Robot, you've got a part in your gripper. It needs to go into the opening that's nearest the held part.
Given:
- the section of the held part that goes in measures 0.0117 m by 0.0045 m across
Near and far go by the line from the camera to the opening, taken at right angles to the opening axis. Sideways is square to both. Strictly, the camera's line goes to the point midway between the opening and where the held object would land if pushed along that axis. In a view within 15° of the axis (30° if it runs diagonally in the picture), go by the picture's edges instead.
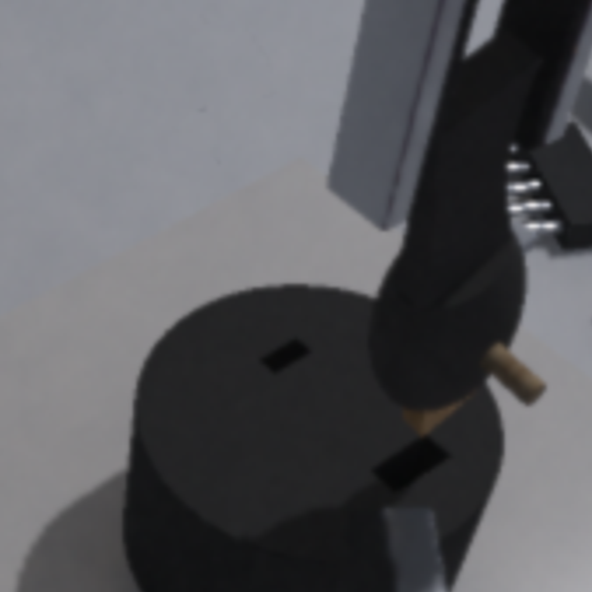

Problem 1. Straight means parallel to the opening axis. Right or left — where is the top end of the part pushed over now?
It is pushed over to the left.
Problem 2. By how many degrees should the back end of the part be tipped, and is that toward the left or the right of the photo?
6°, toward the right.
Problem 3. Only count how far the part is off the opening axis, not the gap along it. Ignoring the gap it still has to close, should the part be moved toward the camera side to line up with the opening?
Yes
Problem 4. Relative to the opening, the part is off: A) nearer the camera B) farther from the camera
B
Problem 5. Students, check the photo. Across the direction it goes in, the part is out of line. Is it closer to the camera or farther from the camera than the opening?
Farther
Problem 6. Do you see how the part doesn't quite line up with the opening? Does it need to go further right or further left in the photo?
It needs to go further left.
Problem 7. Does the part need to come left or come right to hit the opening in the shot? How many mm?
Left, 1.4 mm
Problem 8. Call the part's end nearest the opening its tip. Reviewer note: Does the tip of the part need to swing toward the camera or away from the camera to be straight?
The tip needs to swing 18° toward the camera.
